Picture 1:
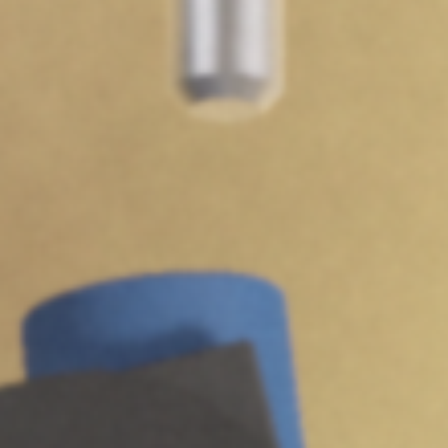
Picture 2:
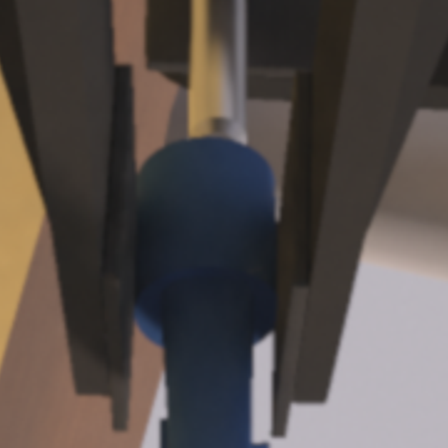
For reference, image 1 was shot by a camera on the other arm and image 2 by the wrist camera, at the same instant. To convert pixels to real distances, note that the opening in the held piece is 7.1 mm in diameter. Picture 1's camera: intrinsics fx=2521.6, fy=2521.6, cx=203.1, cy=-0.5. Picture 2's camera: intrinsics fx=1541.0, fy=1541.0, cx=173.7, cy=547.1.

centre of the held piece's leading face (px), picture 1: (152, 307)
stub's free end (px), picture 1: (225, 110)
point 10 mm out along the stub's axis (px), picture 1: (225, 283)
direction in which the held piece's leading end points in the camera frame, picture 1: [-0.11, -0.92, 0.37]
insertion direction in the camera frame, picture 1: [0.00, -0.94, 0.33]
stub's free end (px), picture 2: (217, 147)
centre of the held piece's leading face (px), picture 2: (204, 184)
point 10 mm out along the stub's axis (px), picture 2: (216, 207)
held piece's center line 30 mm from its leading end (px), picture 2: (209, 418)
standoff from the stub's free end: 11.0 mm
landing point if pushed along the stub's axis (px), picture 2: (205, 117)
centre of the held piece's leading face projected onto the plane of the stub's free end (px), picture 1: (154, 118)
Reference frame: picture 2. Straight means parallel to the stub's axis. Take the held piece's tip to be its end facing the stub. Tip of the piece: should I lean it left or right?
Right.
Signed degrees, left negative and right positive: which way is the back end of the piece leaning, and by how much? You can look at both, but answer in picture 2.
+2°
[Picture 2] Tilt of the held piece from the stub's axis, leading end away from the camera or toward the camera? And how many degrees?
toward, 7°
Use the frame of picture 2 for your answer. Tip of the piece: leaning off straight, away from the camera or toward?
Toward
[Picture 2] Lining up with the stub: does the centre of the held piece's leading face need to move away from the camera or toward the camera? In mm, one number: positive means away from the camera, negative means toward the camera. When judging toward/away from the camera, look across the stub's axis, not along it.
4.2
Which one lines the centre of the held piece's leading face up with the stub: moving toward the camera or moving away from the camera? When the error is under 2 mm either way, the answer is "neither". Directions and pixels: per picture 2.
away
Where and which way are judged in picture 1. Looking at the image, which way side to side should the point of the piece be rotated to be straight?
Right
